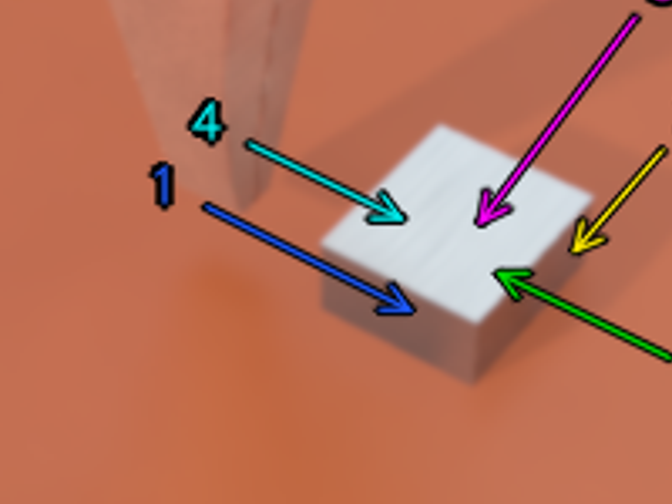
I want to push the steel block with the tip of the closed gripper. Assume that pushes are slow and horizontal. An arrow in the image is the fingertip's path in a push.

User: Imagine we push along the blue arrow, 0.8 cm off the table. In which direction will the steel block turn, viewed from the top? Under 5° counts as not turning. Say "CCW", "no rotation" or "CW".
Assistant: CCW
